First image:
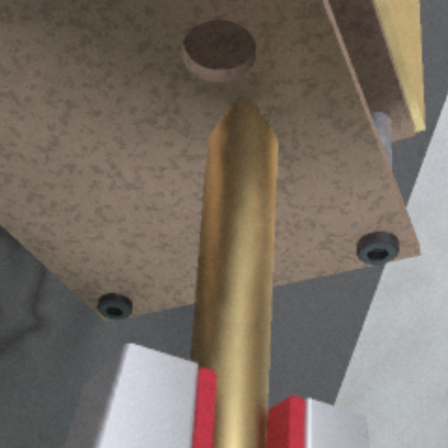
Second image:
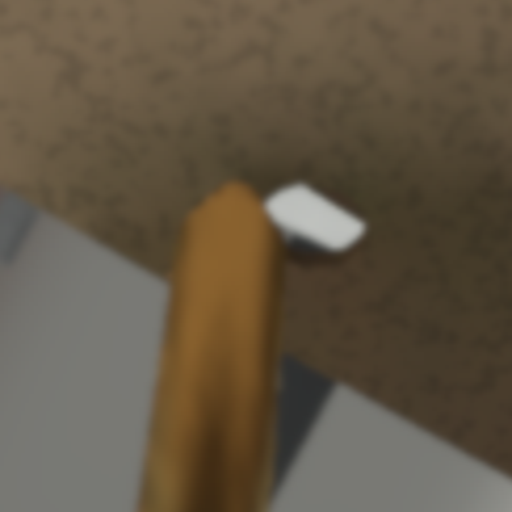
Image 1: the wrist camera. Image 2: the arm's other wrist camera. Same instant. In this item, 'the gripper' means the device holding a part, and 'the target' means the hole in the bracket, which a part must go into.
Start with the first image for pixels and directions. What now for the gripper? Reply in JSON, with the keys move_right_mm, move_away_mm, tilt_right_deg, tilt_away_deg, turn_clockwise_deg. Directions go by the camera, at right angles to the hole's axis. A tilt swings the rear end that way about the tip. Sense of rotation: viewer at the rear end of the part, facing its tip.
{"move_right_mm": -3.6, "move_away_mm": -6.8, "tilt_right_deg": 0, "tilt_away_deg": 0, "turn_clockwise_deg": 0}
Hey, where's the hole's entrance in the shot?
(219, 52)
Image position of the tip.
(244, 113)
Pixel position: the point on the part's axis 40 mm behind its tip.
(227, 400)
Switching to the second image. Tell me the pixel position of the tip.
(236, 202)
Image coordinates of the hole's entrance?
(312, 227)
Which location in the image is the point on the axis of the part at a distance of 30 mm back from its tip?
(205, 490)
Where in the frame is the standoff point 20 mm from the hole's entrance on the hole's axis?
(304, 402)
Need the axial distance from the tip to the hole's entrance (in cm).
0.26 cm
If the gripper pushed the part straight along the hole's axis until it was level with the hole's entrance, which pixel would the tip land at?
(238, 183)
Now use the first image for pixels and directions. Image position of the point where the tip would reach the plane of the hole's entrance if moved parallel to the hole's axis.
(245, 97)
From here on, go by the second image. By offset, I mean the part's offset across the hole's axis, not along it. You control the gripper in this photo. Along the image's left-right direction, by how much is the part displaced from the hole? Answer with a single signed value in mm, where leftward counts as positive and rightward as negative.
+6.5 mm
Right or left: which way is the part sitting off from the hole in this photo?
left
